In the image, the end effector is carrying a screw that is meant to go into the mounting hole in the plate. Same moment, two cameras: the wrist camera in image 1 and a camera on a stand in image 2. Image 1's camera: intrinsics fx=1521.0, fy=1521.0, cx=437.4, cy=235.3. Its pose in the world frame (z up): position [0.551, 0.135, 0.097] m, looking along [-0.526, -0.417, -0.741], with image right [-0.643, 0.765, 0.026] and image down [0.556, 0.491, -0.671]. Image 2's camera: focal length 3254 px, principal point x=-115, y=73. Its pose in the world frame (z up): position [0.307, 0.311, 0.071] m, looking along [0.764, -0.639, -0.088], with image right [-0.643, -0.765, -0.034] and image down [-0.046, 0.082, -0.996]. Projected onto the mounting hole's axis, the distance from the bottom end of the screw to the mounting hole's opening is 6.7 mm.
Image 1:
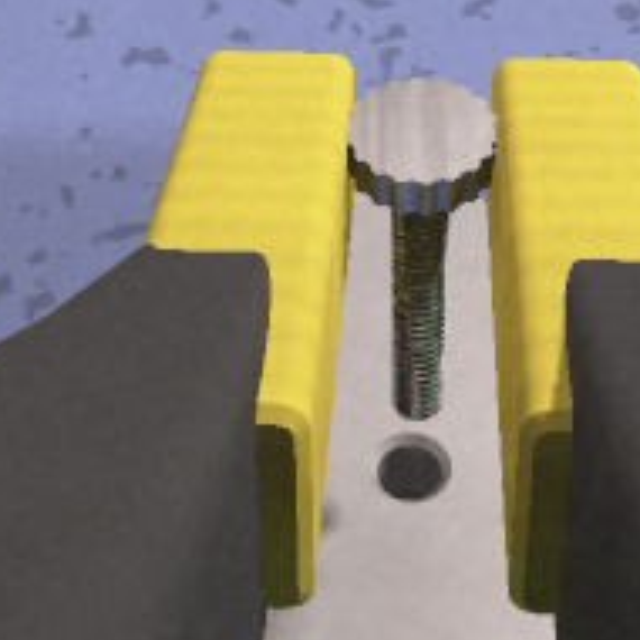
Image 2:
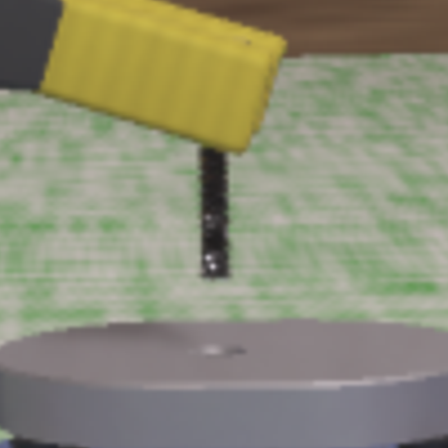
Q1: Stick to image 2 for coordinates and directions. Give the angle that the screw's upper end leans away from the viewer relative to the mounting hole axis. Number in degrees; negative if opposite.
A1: 0
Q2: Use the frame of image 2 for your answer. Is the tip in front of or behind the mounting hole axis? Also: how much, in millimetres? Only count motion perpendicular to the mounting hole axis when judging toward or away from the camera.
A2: 0.4 mm in front
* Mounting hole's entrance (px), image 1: x=409, y=467
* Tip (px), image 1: x=417, y=401
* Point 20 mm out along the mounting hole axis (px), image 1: x=414, y=246
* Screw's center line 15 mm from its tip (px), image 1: x=420, y=223
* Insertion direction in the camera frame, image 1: [-0.03, 0.67, 0.74]
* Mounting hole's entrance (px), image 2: x=217, y=351
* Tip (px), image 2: x=215, y=278
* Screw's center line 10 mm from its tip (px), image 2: x=213, y=168
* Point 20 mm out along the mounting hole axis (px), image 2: x=212, y=131
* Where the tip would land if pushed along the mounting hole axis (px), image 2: x=217, y=351
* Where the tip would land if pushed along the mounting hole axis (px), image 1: x=415, y=466
